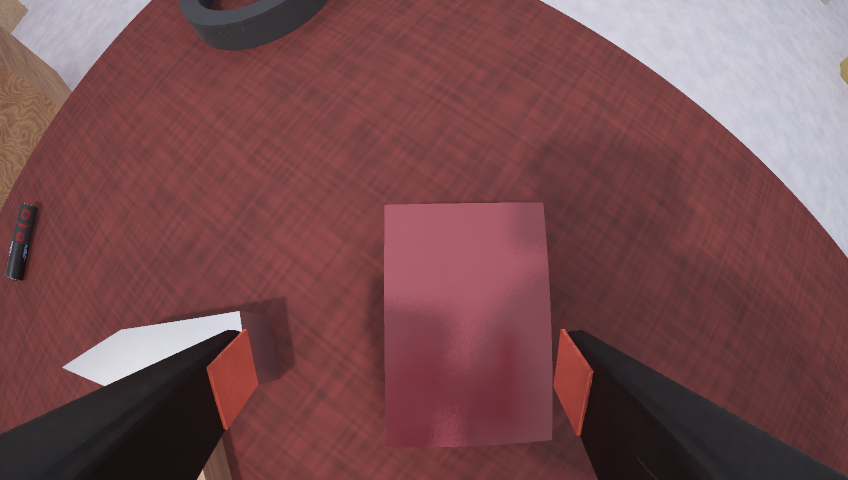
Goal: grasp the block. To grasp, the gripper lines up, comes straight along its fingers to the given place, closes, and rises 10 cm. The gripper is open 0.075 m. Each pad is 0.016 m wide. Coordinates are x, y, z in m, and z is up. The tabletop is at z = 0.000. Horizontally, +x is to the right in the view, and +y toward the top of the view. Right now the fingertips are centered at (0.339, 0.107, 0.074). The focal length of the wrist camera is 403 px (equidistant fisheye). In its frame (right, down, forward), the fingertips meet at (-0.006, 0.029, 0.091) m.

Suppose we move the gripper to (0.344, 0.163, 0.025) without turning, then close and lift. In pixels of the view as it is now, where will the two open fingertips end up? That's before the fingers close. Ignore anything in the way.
(326, 200) and (522, 197)

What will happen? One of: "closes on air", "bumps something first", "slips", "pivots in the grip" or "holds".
bumps something first

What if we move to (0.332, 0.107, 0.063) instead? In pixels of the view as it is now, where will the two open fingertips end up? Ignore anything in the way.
(245, 353) and (519, 357)

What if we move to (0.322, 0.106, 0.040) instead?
(250, 350) and (473, 356)

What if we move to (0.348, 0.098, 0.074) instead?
(283, 392) and (588, 389)
